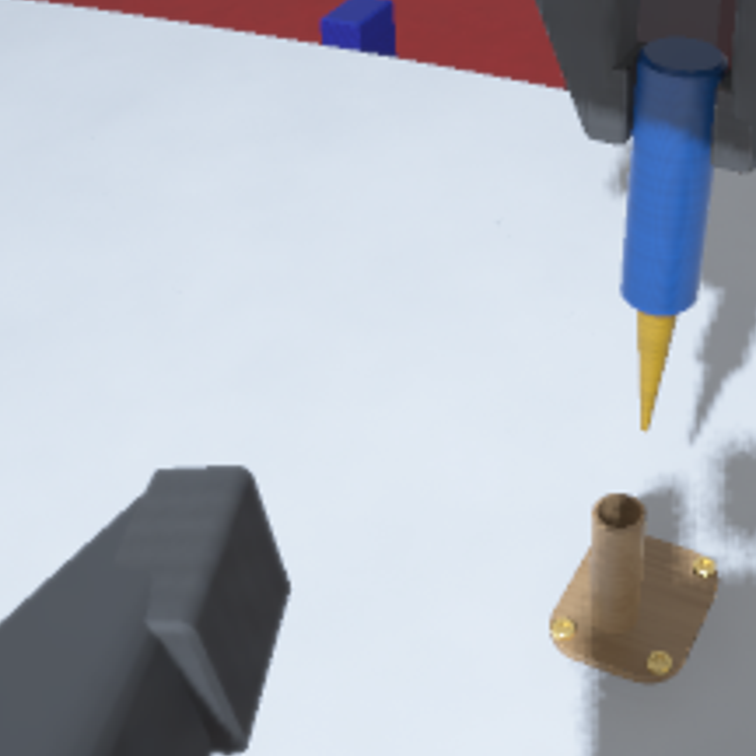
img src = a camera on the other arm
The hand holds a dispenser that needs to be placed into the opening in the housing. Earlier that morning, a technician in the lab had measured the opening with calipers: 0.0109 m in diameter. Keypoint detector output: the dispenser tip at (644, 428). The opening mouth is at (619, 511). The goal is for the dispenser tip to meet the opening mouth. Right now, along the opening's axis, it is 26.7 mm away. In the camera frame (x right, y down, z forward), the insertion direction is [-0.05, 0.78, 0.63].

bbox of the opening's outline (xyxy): [597, 495, 641, 528]
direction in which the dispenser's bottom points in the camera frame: [-0.07, 0.78, 0.62]
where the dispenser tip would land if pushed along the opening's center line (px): (639, 506)

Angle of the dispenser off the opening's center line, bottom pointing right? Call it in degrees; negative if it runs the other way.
-1.4

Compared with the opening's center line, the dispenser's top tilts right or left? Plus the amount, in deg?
1.4 deg right
